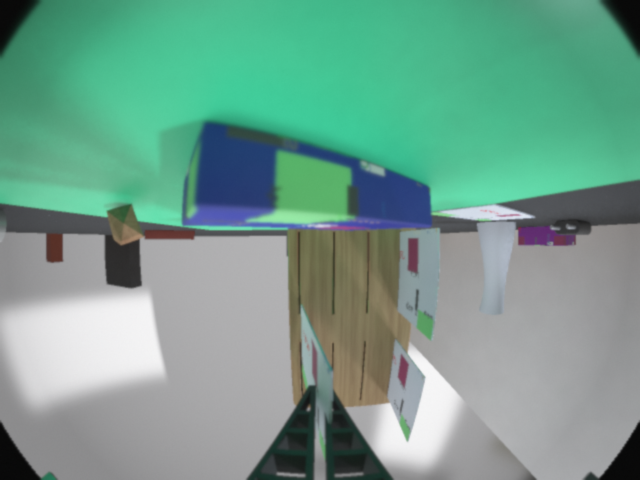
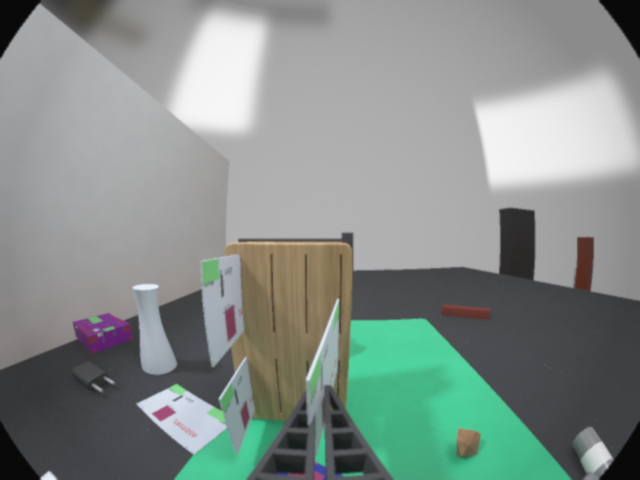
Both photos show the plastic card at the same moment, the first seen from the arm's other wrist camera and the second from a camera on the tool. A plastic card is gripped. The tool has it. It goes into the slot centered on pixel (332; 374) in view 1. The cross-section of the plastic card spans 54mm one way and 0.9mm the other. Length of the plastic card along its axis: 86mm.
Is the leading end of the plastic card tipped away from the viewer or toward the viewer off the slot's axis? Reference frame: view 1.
away
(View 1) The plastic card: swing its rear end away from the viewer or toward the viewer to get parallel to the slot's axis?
away
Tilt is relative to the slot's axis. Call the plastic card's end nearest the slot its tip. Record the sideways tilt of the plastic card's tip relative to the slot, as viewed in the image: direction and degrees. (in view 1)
Left, 10°
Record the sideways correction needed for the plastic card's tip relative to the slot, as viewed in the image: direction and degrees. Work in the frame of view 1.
Right, 10°
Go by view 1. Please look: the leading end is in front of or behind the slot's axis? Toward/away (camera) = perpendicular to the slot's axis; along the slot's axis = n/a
in front
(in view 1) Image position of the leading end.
(302, 342)
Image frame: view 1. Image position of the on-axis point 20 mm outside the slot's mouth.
(333, 390)
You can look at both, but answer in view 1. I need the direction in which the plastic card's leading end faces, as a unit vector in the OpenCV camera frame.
[-0.18, 0.04, 0.98]
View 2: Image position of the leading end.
(337, 336)
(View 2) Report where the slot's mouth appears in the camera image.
(306, 296)
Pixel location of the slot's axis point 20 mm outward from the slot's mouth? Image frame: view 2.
(304, 305)
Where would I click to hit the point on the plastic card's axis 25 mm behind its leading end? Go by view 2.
(332, 354)
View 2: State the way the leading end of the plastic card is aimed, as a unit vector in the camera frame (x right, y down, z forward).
[0.18, -0.04, 0.98]
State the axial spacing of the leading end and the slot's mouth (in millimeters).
1.2
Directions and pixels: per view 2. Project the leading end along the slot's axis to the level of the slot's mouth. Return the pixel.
(337, 335)
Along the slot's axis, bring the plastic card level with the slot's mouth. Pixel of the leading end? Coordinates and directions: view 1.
(302, 341)
